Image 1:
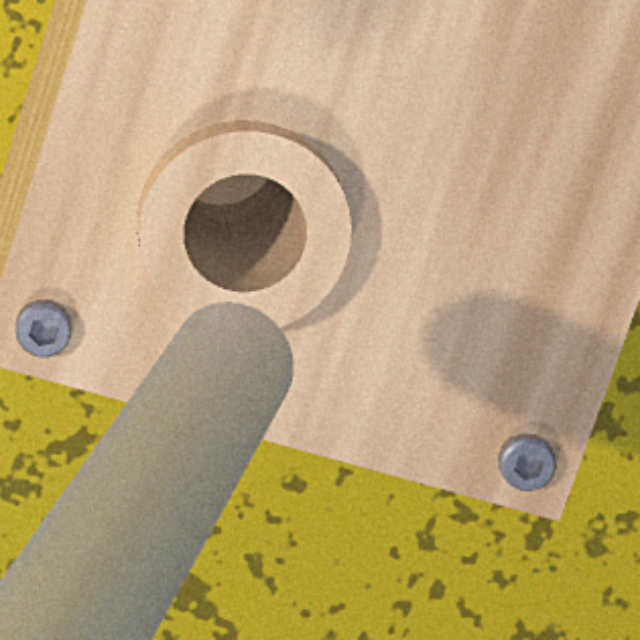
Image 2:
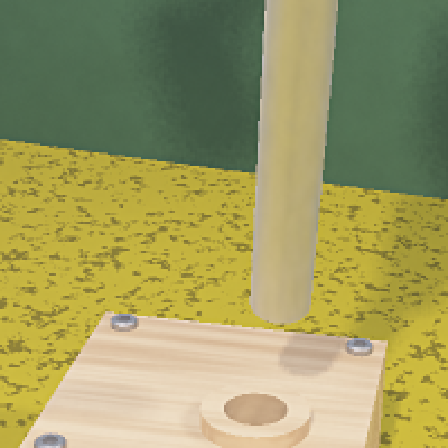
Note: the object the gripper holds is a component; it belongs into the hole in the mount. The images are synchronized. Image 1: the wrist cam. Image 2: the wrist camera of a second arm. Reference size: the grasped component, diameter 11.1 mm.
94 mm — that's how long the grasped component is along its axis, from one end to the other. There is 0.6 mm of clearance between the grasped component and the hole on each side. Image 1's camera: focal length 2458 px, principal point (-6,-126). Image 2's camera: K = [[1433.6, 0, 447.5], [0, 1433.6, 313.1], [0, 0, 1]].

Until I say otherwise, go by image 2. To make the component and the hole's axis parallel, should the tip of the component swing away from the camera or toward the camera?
toward
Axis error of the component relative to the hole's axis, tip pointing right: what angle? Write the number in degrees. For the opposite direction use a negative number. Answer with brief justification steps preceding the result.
Tip at (280,302)
50 mm back along its center line: (296,77)
If it were straight, that would be at (291,35)
The difference has a component of 5.7 px right
At about 6.13 px/mm, that's 5.7 / 6.13 = 0.9 mm
Its back end leans asin(0.9 / 50) = 1° that way, so its tip points left
Answer: -1
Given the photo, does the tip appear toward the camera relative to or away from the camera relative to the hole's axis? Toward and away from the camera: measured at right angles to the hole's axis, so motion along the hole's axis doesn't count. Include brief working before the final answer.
Image 2: tip at (280,302), hole at (255,409)
Image 1: tip at (232,361), hole at (245,233)
Let g be the gap along the axis, d the offset away from image 2's camera, and s the offset to the right in image 2
s ≈ 3.8 mm
In image 2 it looks 19.6 mm out along the axis: 0.87 g + 0.5 d = 19.6
In image 1 it looks -4.3 mm across the axis (right is positive): 0.91 d - 0.41 s = -4.3
Solving: g = 24.3 mm, d = -3.0 mm
Answer: toward
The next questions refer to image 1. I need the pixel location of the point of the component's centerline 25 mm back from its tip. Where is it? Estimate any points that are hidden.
(164,470)
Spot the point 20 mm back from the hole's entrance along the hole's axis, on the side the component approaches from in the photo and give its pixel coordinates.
(267,307)
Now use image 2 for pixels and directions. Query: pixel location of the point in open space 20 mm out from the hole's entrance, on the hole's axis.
(259,315)
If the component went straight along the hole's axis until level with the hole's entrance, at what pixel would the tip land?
(275,417)
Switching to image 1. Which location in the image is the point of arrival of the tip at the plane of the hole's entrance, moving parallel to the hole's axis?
(209,266)
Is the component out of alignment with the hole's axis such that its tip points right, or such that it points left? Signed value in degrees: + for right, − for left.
+17
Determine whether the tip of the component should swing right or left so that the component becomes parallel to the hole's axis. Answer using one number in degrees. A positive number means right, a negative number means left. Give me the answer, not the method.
-17
